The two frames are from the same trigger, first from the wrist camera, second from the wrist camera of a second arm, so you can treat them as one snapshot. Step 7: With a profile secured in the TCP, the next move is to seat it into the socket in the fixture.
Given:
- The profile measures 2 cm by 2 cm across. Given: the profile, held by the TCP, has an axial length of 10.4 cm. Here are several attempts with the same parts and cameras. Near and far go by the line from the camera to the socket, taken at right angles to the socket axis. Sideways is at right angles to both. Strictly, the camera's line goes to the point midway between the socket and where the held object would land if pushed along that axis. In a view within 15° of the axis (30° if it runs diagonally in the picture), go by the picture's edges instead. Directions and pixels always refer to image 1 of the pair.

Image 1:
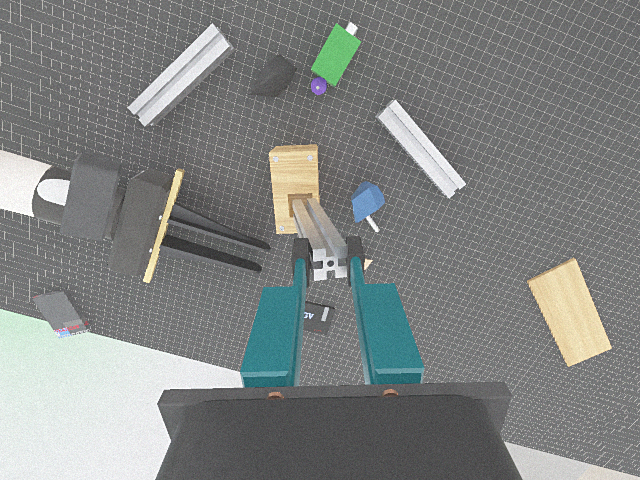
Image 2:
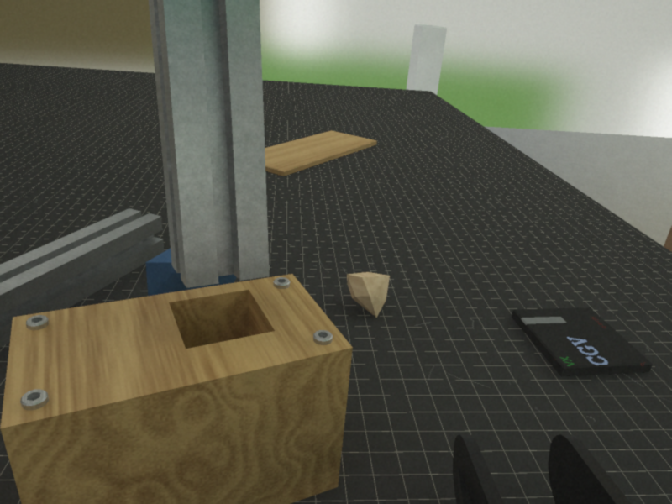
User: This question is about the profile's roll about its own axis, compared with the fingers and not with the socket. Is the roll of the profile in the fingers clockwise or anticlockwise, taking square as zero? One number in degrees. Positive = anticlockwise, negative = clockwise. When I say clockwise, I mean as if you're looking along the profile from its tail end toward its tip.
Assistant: 0

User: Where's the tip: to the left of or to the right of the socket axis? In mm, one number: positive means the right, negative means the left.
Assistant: 4.1

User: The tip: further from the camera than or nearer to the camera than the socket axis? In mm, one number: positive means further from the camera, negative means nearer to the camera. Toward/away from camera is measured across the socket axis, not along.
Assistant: 0.0
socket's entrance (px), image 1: (300, 205)

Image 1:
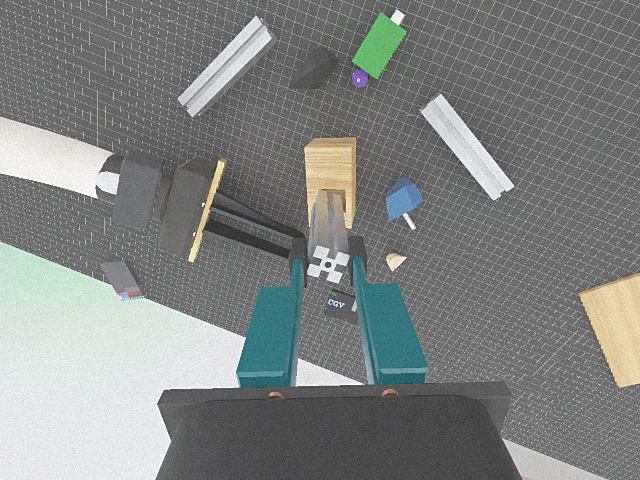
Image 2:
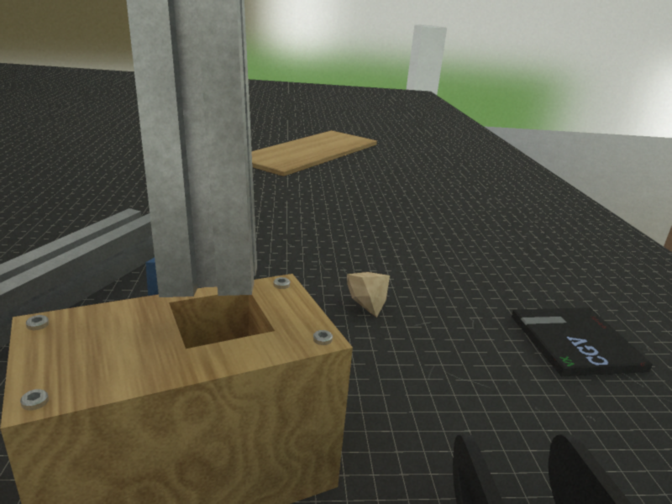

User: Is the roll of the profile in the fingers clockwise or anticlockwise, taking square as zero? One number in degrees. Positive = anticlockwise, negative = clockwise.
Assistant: -21

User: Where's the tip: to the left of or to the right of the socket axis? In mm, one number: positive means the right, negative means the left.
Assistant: -5.4

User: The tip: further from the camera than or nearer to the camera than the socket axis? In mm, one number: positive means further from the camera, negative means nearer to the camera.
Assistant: -0.7
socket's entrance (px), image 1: (333, 201)

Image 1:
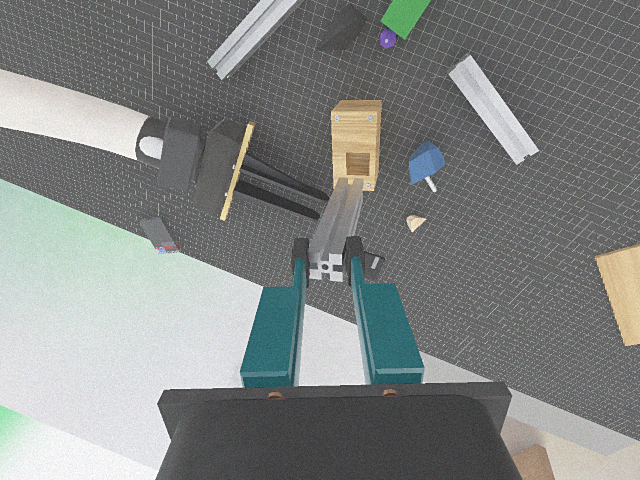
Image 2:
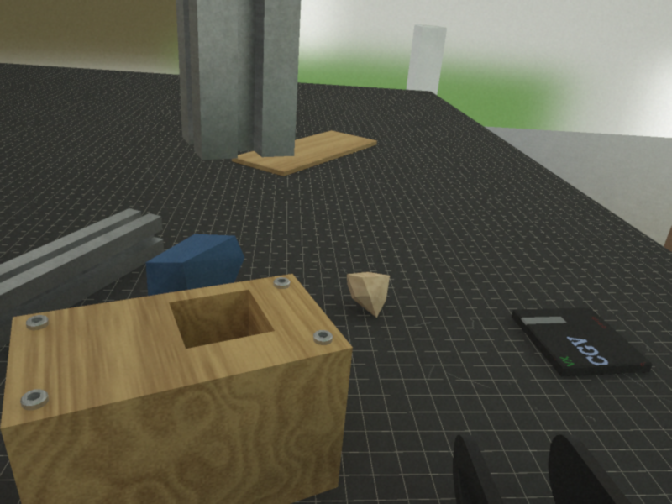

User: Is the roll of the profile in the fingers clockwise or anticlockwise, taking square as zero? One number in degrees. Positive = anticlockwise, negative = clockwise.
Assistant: 1

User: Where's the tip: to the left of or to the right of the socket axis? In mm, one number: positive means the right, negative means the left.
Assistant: 2.2

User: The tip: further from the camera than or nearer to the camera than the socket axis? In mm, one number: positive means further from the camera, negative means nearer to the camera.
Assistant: 4.5
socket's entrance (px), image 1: (357, 164)
